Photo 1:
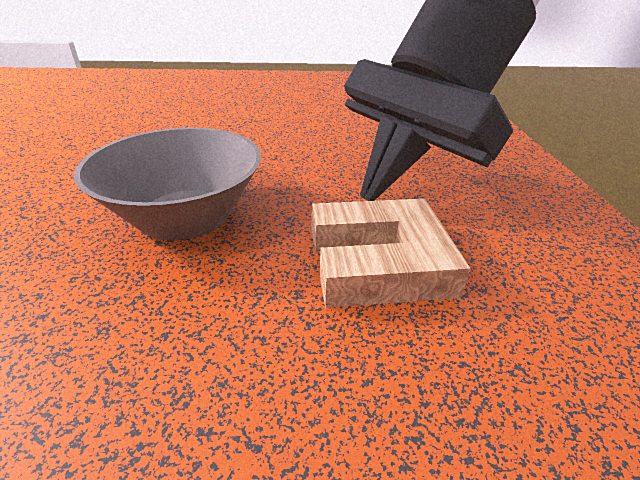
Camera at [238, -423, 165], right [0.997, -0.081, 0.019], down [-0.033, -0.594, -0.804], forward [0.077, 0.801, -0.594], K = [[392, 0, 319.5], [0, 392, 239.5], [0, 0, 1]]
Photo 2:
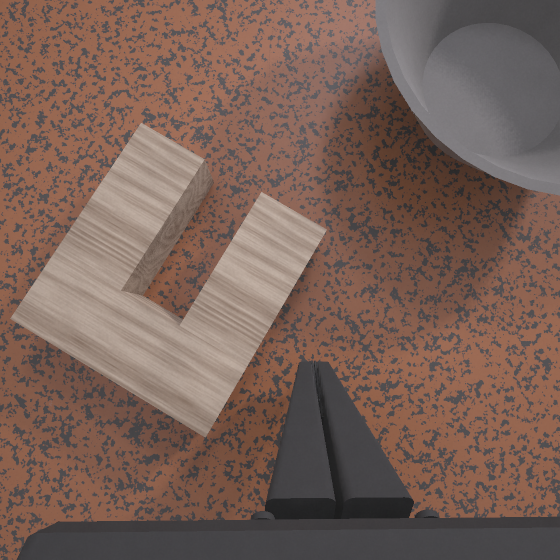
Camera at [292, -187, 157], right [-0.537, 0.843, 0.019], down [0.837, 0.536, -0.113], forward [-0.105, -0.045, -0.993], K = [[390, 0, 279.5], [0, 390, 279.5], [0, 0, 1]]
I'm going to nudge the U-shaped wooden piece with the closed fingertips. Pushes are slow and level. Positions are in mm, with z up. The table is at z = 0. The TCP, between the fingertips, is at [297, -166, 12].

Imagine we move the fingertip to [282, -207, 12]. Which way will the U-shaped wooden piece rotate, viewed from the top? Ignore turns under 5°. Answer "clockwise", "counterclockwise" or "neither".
counterclockwise
